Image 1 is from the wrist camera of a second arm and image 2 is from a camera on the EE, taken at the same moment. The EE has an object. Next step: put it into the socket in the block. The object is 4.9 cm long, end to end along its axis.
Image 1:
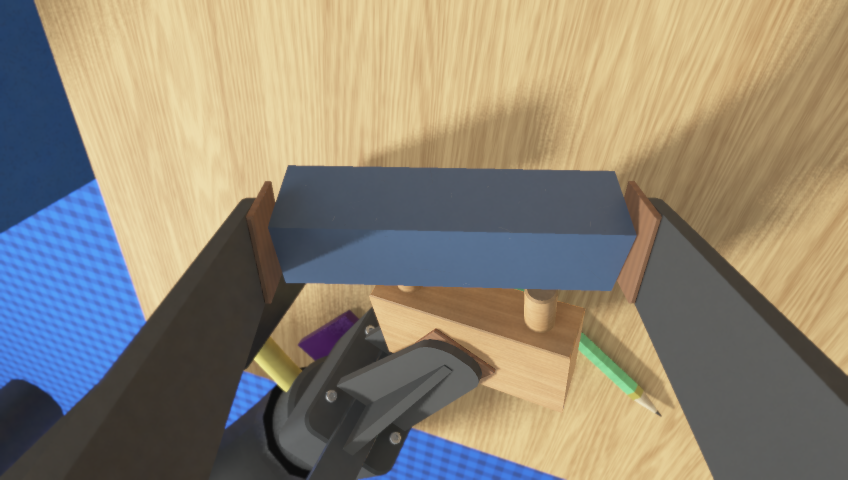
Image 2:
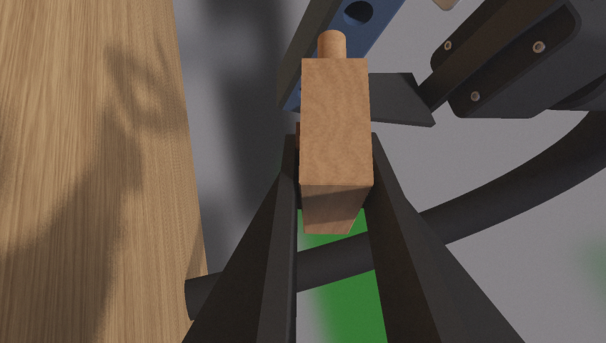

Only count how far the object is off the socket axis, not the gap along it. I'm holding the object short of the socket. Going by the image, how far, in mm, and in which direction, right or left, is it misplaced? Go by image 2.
1.3 mm, left

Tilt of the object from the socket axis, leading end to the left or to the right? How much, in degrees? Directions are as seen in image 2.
4° right

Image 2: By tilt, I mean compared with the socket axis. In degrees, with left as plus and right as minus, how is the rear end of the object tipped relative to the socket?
+4°

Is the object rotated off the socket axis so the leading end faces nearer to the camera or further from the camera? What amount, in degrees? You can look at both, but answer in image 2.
7° nearer

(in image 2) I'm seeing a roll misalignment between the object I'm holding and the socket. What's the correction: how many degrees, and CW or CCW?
23° CW

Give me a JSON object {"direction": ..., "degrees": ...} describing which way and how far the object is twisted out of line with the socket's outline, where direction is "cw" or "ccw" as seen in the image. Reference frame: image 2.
{"direction": "ccw", "degrees": 23}

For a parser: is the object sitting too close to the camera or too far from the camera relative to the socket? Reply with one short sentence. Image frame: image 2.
It is too far from the camera.
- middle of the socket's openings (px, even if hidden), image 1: [460, 253]
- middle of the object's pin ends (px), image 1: [468, 269]
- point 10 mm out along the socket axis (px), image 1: [458, 277]
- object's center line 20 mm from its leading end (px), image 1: [473, 311]
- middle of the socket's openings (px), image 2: [330, 58]
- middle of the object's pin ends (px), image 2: [328, 77]
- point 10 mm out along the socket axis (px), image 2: [332, 80]
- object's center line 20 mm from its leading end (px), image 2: [329, 128]
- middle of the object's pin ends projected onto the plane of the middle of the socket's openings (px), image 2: [327, 62]
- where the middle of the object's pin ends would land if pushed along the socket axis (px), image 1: [469, 253]

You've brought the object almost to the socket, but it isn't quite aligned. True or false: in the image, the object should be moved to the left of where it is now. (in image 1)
True

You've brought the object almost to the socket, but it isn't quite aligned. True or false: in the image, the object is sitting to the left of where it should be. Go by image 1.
False
